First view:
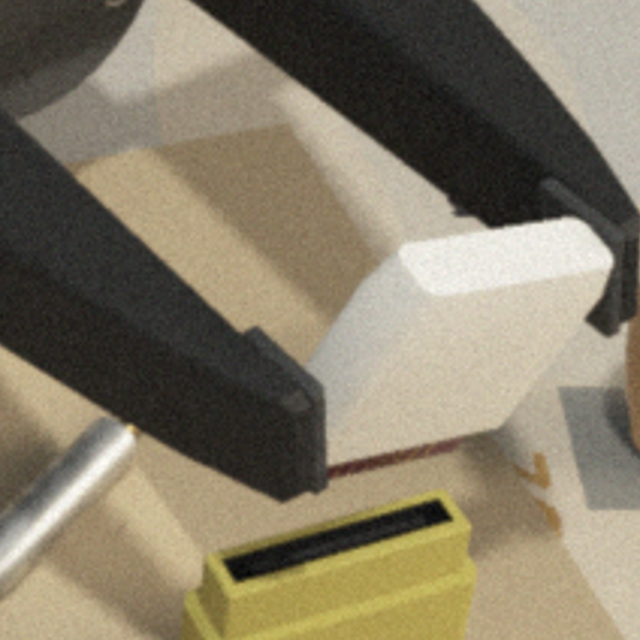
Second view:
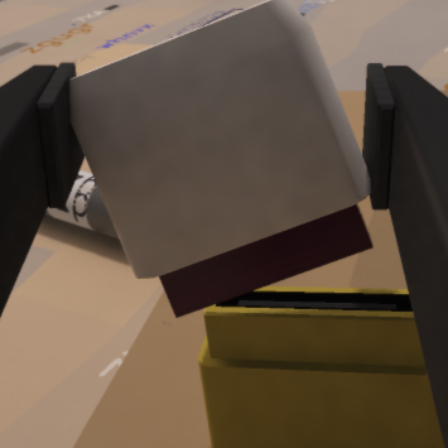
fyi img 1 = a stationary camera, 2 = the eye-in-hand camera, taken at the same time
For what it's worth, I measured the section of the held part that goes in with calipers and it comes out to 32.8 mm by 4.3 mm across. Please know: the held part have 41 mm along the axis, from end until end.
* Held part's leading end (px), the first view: (360, 459)
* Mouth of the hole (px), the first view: (339, 540)
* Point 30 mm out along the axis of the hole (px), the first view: (364, 376)
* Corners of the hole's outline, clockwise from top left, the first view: (219, 559), (438, 497), (455, 520), (235, 584)
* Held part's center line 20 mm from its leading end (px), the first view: (430, 363)
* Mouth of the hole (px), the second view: (315, 300)
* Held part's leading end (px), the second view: (274, 278)
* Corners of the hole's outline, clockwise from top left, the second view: (221, 290), (418, 294), (418, 312), (215, 306)
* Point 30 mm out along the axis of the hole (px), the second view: (299, 134)
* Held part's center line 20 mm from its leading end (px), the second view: (226, 161)
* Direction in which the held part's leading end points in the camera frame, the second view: [0.37, 0.93, 0.07]
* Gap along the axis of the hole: 8.0 mm
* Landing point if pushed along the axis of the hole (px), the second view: (279, 321)
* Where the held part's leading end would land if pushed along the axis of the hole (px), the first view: (353, 501)

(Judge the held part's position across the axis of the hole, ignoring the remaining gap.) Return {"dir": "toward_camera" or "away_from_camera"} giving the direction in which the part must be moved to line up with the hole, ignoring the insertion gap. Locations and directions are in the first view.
{"dir": "toward_camera"}

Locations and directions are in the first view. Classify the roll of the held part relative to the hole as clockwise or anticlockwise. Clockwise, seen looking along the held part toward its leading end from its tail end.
Anticlockwise

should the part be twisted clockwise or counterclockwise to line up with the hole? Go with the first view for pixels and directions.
clockwise

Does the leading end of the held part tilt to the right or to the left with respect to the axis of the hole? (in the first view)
Left

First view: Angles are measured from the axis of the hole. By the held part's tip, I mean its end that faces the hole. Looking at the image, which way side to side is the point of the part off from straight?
Left

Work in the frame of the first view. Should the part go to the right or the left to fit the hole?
It should go to the left.
